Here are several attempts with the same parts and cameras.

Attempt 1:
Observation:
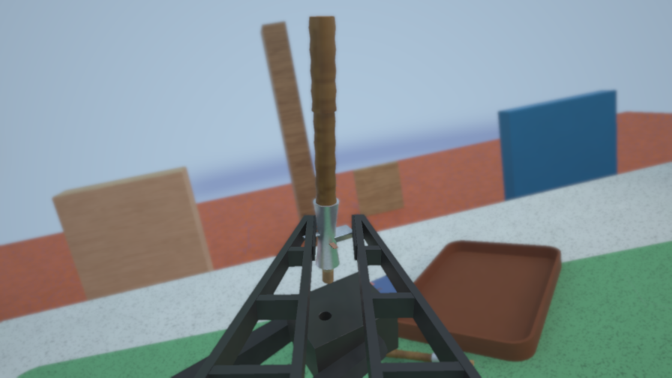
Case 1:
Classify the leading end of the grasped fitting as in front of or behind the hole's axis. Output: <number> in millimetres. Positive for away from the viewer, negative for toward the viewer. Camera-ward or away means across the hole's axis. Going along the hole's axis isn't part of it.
+8.0
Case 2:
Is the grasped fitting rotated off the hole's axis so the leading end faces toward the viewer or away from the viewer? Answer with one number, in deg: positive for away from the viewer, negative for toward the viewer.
-2
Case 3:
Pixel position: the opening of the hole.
(325, 315)

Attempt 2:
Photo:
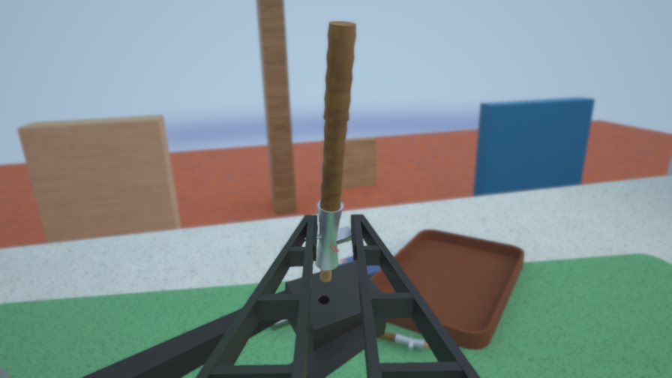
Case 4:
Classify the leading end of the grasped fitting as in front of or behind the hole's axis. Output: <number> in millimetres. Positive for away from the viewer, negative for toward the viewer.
0.0
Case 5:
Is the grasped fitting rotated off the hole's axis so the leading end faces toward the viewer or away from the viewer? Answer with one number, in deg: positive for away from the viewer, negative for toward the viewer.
0
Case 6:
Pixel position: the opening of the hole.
(323, 299)

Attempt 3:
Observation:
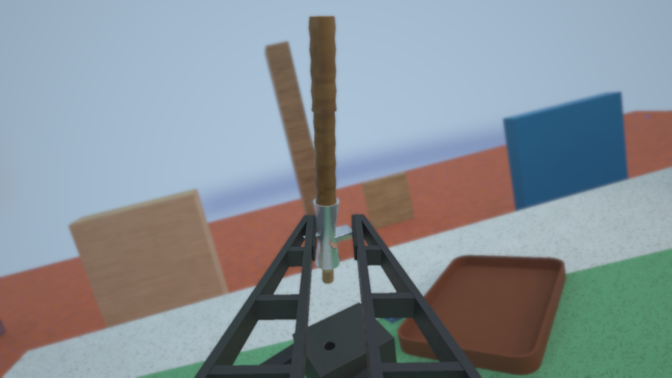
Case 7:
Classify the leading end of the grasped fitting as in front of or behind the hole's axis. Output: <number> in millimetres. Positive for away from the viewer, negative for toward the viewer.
+0.3
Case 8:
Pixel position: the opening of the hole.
(329, 345)

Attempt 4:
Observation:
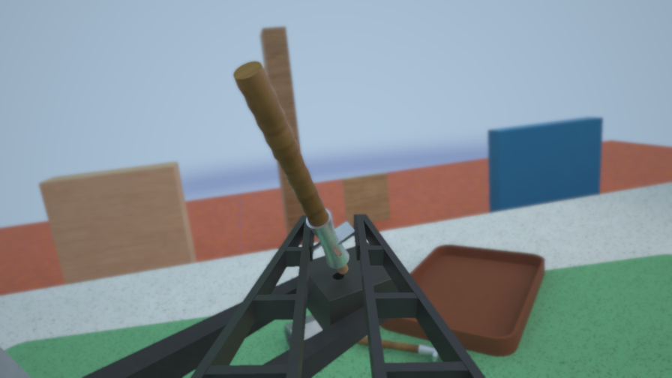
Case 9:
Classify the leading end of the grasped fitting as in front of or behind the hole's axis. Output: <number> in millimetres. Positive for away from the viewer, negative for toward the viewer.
-0.1
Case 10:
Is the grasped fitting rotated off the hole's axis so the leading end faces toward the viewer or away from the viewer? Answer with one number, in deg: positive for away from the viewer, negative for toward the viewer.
+22
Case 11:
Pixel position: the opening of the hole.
(338, 275)
